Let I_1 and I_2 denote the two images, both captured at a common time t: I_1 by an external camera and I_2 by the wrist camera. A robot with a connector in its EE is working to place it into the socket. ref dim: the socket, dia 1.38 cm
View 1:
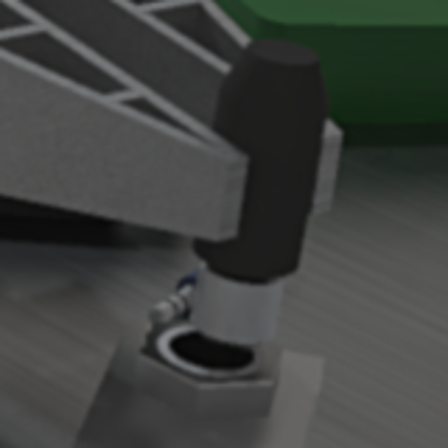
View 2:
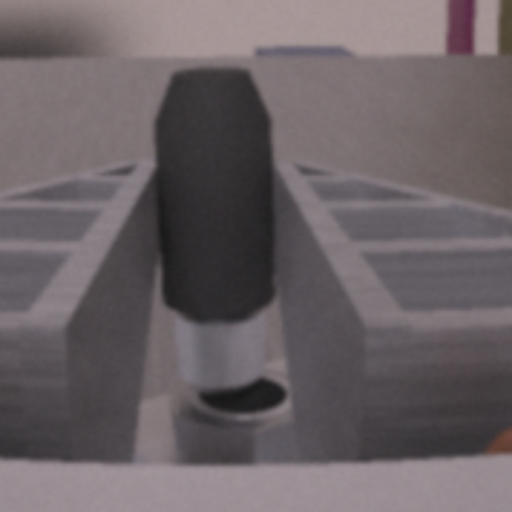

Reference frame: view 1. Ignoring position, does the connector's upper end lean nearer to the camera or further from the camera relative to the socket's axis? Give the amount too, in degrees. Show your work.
If it were straight, the connector would be seen about 64° from end-on
It's seen about 65° from end-on
Its upper end leans 65 - 64 = 1° further from the camera, so its leading end points nearer to the camera
Final answer: Further, 1°
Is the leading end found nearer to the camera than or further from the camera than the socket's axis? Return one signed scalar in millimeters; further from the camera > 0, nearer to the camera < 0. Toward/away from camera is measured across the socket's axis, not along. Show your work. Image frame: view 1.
View 1: leading end at (230, 336), socket at (211, 350)
View 2: leading end at (221, 381), socket at (243, 394)
Let g be the gap along the axis, d the offset away from view 1's camera, and s the offset to the right in view 1
s ≈ 2.6 mm
In view 1 it looks 2.7 mm out along the axis: 0.9 g + 0.44 d = 2.7
In view 2 it looks 2.0 mm out along the axis: 0.9 g - 0.3 d + 0.33 s = 2.0
Solving: g = 2.0 mm, d = 2.1 mm
Final answer: +2.1
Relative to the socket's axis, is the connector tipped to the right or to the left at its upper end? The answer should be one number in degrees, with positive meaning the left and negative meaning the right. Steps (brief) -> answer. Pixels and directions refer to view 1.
Leading end at (230, 336)
30 mm back along its center line: (262, 160)
If it were straight, that would be at (257, 160)
The difference has a component of 5.1 px to the right
At about 6.57 px/mm, that's 5.1 / 6.57 = 0.8 mm
Its upper end leans asin(0.8 / 30) = 2° that way, so its leading end points to the left
Final answer: -2
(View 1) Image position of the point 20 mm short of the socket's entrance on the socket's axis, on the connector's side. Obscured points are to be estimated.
(229, 234)
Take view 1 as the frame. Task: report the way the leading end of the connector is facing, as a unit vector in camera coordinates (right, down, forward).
[-0.14, 0.95, 0.29]
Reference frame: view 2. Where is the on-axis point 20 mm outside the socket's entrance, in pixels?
(244, 272)
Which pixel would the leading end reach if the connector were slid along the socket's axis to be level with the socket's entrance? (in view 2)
(221, 392)
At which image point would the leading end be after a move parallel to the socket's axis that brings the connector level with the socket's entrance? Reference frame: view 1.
(228, 347)
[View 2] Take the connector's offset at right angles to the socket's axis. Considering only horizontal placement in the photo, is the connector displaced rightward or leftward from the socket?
It's displaced leftward.
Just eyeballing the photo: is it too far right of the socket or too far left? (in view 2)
It's too far left.
